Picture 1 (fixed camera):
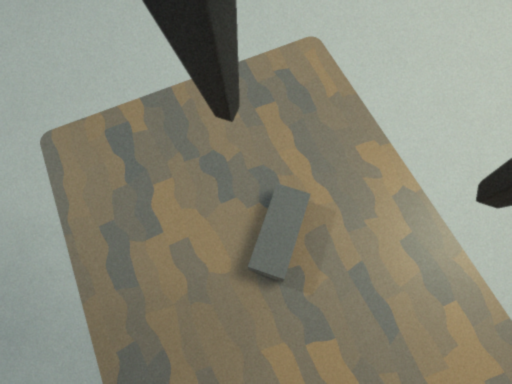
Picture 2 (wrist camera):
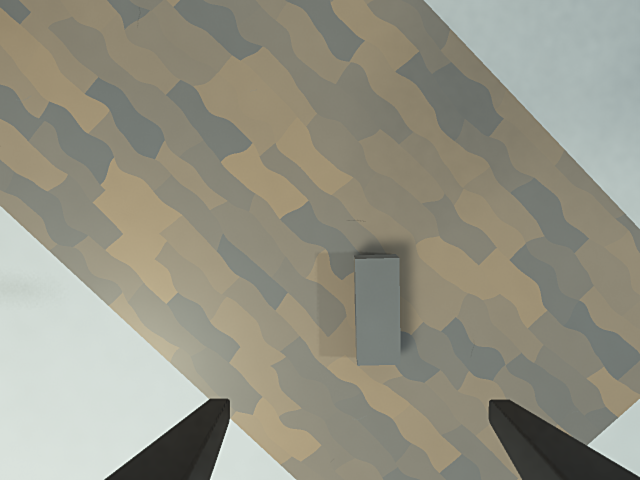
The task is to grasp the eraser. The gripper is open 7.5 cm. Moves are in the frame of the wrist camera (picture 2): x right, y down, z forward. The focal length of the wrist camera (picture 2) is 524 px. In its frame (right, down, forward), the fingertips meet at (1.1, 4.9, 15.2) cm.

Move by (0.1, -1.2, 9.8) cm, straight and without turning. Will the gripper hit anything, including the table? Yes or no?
No
